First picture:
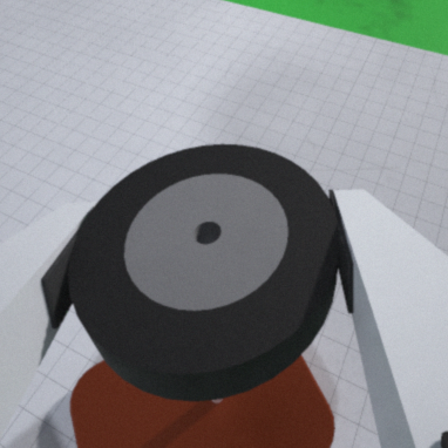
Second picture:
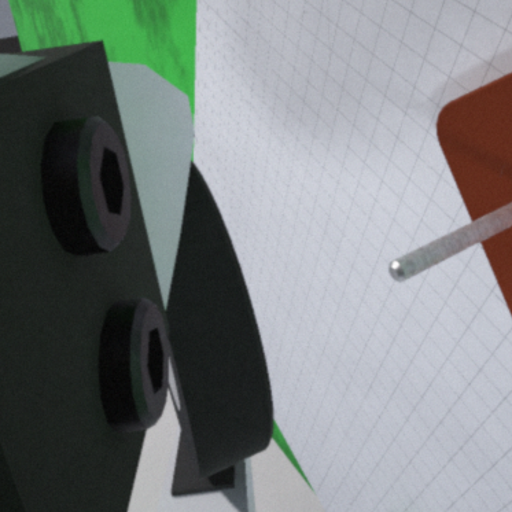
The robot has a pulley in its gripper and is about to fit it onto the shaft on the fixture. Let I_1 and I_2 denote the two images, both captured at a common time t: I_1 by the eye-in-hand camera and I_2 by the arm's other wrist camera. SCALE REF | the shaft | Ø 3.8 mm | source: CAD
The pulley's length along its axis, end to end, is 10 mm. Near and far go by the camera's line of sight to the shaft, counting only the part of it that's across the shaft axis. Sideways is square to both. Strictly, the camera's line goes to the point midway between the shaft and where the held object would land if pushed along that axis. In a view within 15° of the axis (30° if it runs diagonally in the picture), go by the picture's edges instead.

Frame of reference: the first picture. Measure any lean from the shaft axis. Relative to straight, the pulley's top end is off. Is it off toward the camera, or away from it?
away
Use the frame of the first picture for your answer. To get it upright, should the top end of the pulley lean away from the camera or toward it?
toward
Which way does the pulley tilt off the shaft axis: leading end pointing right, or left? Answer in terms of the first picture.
Left
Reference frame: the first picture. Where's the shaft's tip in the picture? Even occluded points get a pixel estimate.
(192, 346)
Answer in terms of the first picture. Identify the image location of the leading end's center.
(214, 266)
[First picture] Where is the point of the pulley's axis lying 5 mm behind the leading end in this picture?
(211, 249)
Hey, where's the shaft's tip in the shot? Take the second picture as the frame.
(393, 273)
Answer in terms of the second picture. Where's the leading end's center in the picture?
(217, 290)
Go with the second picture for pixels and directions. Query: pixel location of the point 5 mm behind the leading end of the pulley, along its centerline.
(184, 302)
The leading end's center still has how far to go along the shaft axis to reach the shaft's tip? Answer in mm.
30.1 mm
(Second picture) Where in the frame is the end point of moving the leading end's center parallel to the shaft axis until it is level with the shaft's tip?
(374, 222)
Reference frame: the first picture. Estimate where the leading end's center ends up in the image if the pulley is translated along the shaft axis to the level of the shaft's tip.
(231, 326)
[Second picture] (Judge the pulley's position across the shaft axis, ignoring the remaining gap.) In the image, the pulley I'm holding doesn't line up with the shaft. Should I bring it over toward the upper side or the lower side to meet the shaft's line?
lower
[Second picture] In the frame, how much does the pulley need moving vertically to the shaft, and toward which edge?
8.8 mm, toward the bottom edge
